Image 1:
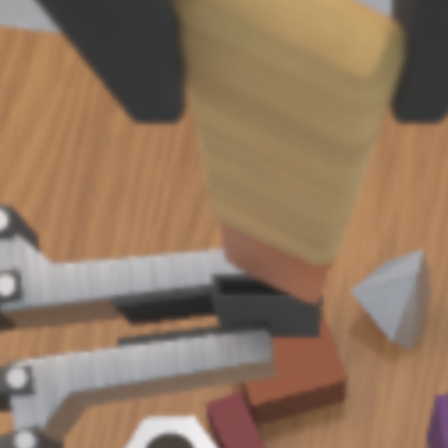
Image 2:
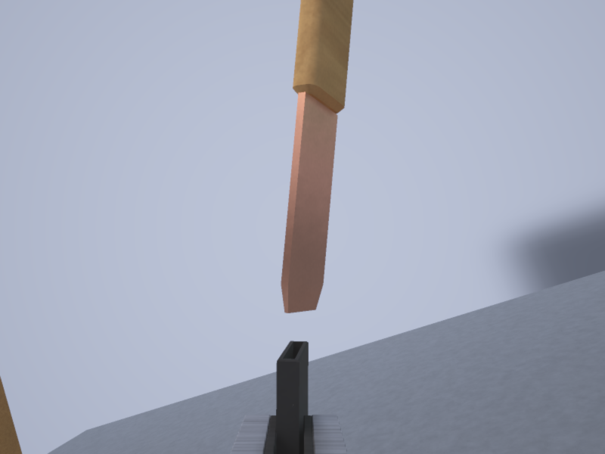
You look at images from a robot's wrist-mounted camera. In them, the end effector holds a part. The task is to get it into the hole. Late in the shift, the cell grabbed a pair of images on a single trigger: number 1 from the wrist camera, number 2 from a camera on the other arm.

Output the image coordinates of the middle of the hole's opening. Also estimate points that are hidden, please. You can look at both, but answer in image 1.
(267, 286)
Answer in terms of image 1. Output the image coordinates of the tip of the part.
(273, 282)
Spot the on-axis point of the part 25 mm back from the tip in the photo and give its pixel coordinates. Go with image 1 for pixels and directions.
(275, 261)
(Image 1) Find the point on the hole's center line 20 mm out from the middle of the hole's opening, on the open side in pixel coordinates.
(265, 262)
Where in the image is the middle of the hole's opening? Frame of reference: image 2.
(294, 349)
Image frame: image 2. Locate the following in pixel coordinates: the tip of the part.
(301, 311)
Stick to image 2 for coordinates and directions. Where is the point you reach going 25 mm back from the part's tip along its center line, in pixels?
(308, 227)
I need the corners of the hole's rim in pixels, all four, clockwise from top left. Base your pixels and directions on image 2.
(293, 341), (303, 342), (294, 358), (282, 358)
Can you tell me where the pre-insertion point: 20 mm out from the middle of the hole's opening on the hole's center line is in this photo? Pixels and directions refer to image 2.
(294, 280)
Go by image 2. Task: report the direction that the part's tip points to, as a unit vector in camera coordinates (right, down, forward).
[-0.09, 0.99, -0.06]
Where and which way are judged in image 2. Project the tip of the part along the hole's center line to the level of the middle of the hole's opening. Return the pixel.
(300, 348)
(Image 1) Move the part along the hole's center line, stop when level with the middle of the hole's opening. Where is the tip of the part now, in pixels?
(274, 295)
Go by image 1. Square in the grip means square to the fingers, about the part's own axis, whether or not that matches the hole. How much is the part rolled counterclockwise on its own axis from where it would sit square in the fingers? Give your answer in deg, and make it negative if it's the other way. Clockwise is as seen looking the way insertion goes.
-24
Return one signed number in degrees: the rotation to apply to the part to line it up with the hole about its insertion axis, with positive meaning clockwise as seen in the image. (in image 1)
-24
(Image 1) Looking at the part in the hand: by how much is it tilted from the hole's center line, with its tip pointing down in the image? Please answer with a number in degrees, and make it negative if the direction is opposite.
-5
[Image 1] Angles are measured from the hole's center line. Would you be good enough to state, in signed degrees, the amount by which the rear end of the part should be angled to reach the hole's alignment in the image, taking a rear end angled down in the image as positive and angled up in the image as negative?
-5°
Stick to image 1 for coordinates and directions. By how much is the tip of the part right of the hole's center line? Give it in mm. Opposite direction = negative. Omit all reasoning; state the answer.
1.5
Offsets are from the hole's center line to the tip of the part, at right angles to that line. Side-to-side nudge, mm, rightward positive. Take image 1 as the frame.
-1.5 mm
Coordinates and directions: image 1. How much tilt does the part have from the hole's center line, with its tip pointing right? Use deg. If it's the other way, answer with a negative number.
-1
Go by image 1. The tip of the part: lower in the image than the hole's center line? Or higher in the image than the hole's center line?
lower
